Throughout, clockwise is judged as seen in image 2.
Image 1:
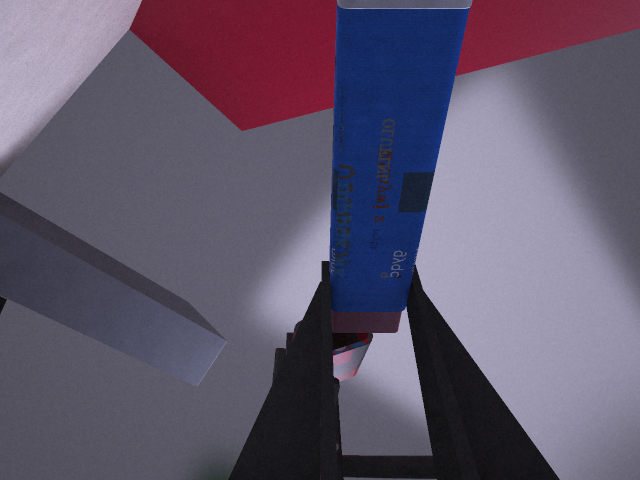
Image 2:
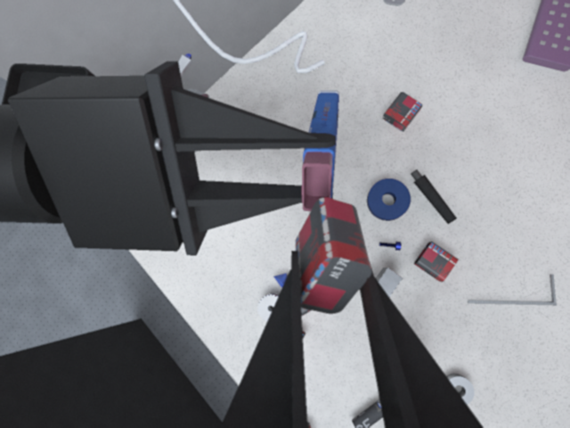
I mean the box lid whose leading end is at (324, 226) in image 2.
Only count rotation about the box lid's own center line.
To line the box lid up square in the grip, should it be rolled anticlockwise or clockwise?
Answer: Anticlockwise
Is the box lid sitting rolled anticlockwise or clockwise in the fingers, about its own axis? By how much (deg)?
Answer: 20.1° clockwise
